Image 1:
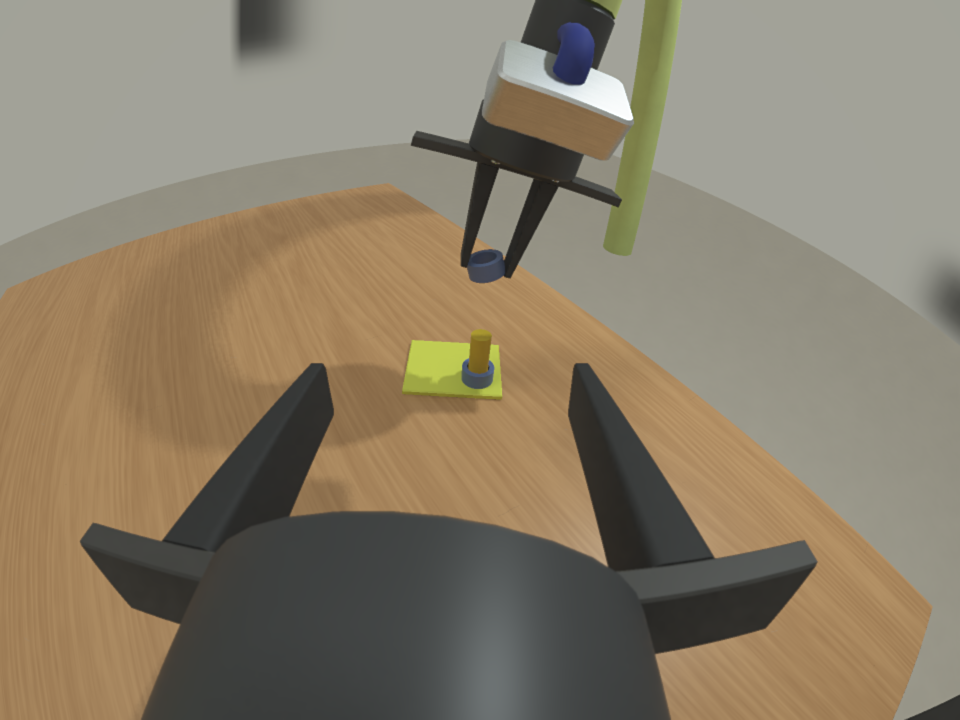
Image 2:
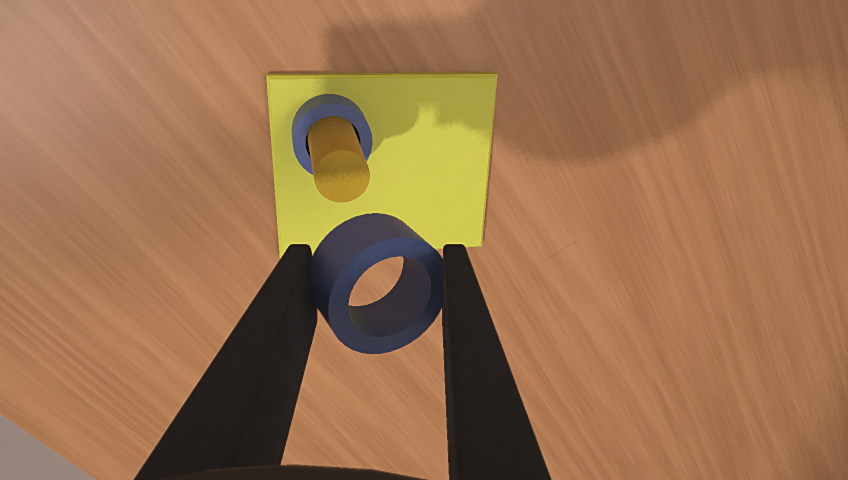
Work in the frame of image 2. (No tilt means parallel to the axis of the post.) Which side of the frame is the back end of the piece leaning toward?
Right
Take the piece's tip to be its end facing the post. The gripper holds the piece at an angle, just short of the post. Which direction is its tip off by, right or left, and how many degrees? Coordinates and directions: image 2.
Left, 15 degrees
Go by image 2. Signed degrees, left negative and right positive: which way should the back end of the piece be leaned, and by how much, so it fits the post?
-15°
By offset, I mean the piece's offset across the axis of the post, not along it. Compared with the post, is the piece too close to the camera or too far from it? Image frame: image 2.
Too far
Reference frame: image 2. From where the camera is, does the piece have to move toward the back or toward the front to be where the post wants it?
front
